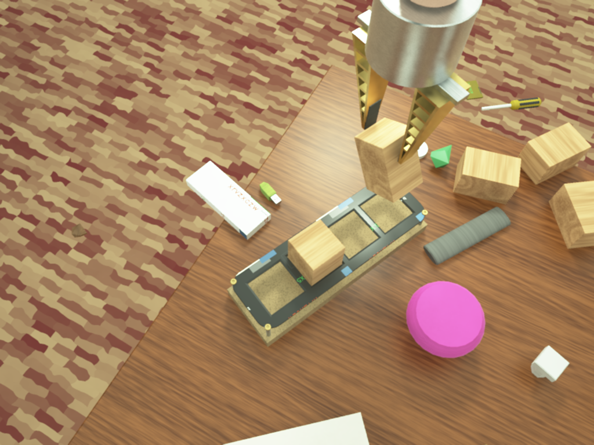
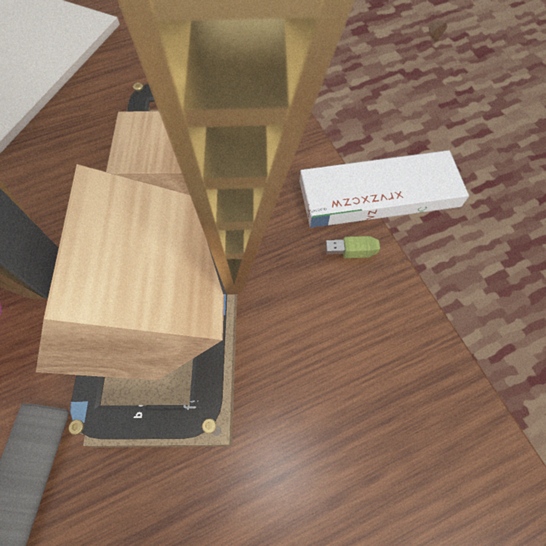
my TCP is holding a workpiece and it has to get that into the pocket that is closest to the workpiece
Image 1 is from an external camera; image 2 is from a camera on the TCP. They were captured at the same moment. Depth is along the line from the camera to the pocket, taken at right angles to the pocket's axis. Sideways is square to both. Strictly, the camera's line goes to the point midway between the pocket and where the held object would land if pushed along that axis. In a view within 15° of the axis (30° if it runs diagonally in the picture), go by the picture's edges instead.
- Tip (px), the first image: [394, 186]
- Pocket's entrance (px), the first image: [386, 209]
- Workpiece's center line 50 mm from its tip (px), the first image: [386, 147]
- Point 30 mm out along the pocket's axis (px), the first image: [391, 196]
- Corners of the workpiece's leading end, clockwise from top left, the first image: [367, 189], [395, 170], [422, 182], [393, 202]
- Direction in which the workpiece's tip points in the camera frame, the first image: [0.27, 0.75, 0.60]
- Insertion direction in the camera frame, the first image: [-0.02, 0.46, 0.89]
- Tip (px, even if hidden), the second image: [108, 321]
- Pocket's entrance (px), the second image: [149, 360]
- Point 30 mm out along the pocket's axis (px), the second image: [130, 343]
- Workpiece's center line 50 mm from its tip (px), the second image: [136, 276]
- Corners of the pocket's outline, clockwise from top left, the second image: [112, 319], [195, 318], [189, 404], [98, 405]
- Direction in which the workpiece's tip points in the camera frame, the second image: [-0.48, 0.37, 0.80]
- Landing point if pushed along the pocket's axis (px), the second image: [147, 356]
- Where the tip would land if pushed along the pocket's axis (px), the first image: [386, 210]
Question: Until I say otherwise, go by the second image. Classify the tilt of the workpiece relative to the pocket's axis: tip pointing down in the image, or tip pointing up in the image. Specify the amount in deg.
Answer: Up, 1°
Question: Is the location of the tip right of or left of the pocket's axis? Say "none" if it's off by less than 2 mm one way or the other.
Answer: none
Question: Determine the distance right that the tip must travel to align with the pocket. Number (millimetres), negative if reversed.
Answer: 1.2
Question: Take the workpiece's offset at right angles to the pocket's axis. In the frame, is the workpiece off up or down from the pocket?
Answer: up
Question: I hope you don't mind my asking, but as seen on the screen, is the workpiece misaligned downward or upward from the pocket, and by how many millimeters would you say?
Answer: Upward, 1.9 mm
